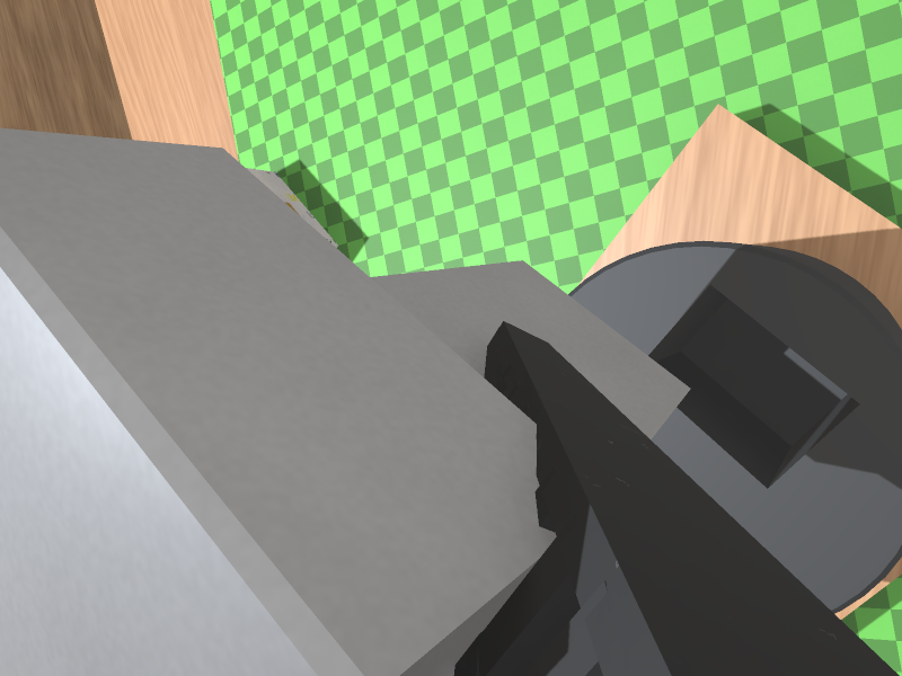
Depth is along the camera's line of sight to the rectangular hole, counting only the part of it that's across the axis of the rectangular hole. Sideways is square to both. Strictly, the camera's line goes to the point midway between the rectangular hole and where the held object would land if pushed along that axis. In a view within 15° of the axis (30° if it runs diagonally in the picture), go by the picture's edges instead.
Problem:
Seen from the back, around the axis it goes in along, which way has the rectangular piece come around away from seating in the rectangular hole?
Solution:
Counterclockwise

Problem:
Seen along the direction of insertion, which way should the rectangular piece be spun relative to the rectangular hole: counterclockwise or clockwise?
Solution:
It should be spun clockwise.

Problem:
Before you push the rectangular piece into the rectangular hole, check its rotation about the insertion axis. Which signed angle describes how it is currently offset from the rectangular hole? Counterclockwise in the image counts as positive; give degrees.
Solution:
+4°

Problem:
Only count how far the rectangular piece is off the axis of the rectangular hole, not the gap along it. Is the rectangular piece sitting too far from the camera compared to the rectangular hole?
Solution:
Yes

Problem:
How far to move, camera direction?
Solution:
14.6 mm toward the camera.

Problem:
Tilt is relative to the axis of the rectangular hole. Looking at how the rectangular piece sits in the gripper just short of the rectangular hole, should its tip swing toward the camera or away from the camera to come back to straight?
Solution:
Its tip should swing 4° away from the camera.

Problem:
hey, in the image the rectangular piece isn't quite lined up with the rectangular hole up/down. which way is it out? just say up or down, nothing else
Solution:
up

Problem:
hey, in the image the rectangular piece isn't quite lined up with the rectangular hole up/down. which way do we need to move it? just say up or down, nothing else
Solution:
down
